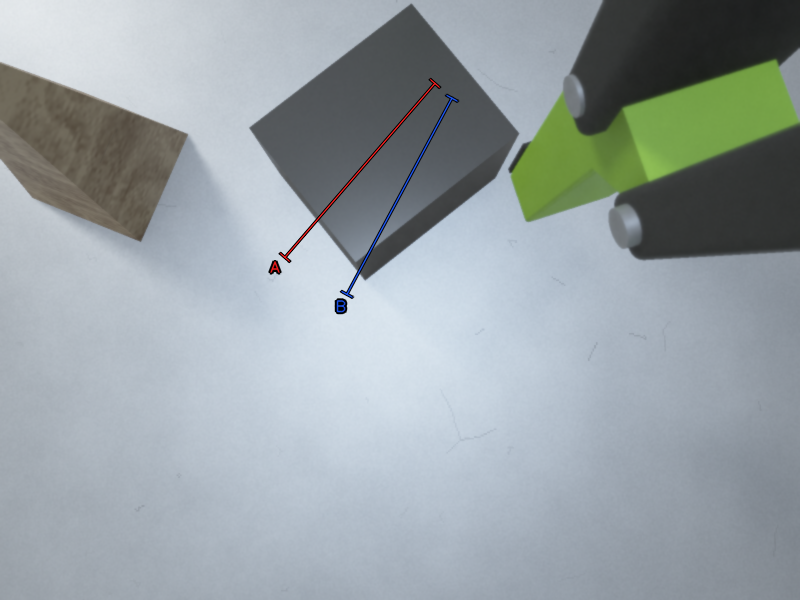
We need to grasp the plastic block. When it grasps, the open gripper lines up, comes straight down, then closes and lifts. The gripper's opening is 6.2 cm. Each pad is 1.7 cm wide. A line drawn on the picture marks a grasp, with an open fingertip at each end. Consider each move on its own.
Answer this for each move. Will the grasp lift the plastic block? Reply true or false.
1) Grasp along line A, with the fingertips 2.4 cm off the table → false
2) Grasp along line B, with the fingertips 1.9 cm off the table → false
